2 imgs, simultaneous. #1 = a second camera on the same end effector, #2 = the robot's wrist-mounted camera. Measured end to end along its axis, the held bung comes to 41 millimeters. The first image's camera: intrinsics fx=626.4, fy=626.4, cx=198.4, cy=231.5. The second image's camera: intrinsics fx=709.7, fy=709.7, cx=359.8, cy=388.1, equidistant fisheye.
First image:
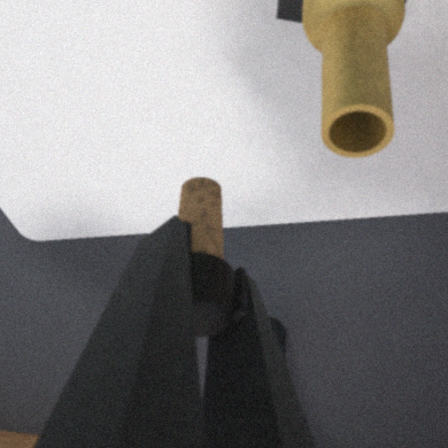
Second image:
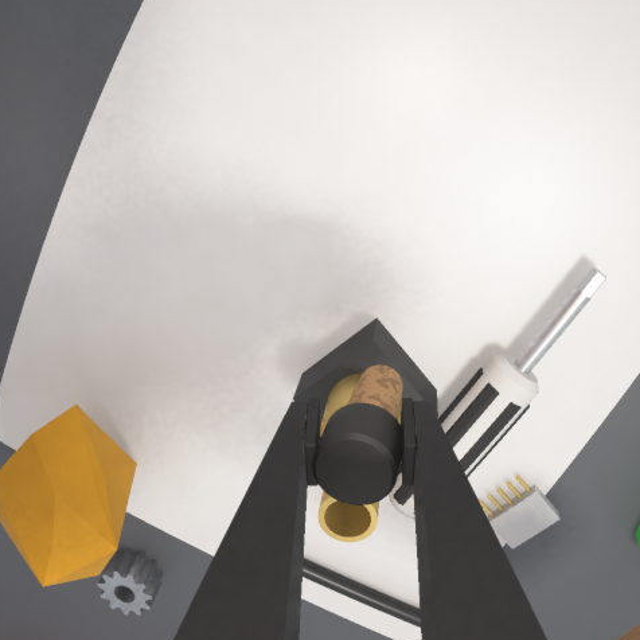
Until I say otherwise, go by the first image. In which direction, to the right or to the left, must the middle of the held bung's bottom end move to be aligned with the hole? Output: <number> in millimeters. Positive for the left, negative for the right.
-38.8

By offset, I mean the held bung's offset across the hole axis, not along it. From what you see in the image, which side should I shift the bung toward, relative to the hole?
The right

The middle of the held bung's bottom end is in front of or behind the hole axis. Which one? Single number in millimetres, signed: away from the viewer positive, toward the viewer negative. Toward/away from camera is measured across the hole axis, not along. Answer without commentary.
22.3

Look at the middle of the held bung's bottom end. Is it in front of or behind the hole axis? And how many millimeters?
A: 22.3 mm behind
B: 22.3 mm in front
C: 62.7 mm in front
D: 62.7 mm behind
A

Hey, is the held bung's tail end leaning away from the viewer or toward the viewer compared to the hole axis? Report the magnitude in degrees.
Away, 2°

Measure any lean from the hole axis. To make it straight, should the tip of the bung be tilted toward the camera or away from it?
The tip should be tilted 2° away from the camera.

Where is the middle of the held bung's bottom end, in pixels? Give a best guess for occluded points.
(201, 190)

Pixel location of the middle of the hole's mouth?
(357, 132)

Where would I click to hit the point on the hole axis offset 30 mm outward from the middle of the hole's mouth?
(361, 229)

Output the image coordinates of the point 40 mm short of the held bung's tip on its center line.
(195, 319)

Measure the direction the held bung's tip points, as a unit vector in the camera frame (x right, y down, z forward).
[0.04, -0.81, 0.58]

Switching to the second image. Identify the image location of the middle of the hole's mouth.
(347, 518)

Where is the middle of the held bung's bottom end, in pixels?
(381, 384)

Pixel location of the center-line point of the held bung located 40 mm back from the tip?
(354, 471)

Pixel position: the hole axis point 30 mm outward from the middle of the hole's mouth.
(336, 586)

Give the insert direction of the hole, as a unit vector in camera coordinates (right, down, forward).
[0.08, -0.42, 0.90]

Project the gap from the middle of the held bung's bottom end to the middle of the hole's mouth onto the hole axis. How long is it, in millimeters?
2.2 mm

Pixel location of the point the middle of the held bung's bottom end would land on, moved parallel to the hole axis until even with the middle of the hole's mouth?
(381, 381)

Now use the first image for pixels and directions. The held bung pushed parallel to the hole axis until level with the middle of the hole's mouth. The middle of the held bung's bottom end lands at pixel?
(202, 184)
